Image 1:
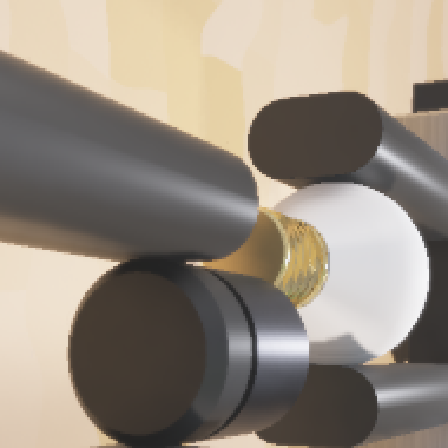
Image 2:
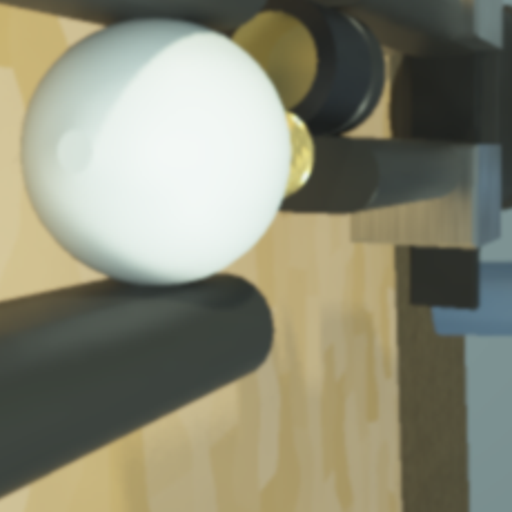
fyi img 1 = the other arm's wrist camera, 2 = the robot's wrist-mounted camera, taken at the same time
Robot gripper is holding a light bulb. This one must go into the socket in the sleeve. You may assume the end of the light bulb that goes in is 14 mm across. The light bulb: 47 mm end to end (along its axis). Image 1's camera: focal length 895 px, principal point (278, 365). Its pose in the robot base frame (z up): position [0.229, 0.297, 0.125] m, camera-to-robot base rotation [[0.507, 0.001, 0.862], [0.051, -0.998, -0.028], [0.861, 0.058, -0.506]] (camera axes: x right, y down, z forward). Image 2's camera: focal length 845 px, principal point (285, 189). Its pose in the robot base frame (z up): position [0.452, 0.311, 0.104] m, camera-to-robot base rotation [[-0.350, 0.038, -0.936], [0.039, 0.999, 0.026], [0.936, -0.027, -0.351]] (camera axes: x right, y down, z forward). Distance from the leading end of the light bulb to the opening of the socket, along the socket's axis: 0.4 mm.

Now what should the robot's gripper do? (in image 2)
Move the light bulb 13.6 mm up in the image and 2.2 mm away from the camera. Then slide it straight in.
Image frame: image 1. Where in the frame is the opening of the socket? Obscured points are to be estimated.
(235, 354)
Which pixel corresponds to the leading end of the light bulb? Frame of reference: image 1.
(242, 253)
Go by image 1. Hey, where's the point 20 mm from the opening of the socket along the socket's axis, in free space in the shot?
(295, 355)
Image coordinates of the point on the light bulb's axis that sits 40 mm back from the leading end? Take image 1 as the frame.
(353, 279)
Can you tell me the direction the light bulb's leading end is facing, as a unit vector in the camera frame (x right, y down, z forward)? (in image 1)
[-0.45, 0.00, -0.89]
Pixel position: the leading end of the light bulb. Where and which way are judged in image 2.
(273, 153)
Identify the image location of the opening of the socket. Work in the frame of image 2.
(269, 63)
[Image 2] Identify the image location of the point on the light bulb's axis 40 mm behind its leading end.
(118, 152)
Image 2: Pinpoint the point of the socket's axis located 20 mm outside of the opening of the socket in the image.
(200, 48)
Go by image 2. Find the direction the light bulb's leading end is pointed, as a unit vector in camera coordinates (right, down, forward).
[0.41, -0.03, 0.91]
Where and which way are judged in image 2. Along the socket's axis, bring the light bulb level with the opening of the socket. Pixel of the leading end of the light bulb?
(274, 153)
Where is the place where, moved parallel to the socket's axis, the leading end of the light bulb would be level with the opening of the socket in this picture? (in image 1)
(241, 253)
